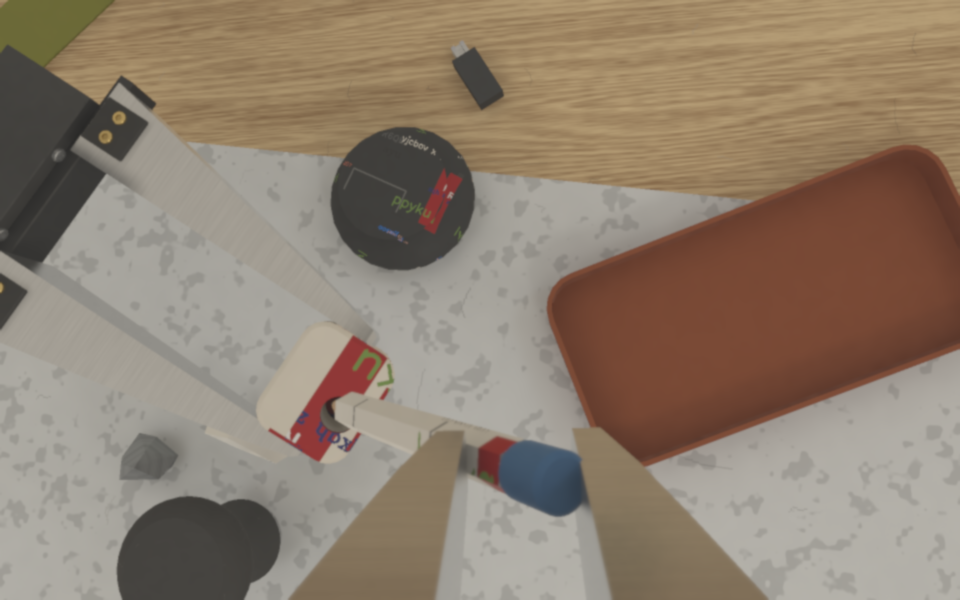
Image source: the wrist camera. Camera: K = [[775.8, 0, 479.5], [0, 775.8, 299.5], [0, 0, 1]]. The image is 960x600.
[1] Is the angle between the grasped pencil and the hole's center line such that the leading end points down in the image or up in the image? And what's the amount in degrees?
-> 0°
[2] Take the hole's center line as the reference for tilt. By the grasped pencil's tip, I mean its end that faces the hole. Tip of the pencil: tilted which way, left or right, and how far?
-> 18° to the left
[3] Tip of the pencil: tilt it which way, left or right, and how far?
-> 18° to the right
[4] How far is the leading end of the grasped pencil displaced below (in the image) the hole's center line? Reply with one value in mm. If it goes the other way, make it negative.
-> -7.0
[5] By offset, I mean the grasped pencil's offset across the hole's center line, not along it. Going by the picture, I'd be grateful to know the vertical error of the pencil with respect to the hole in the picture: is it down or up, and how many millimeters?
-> Up, 7.0 mm
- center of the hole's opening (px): (338, 415)
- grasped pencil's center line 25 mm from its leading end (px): (358, 412)
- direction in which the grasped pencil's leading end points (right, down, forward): [-0.44, 0.03, 0.90]
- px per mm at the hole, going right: 3.0
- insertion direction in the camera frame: [-0.14, 0.02, 0.99]
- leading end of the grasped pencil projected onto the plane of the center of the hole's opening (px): (337, 393)
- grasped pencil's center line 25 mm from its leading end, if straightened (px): (328, 414)
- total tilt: 18°
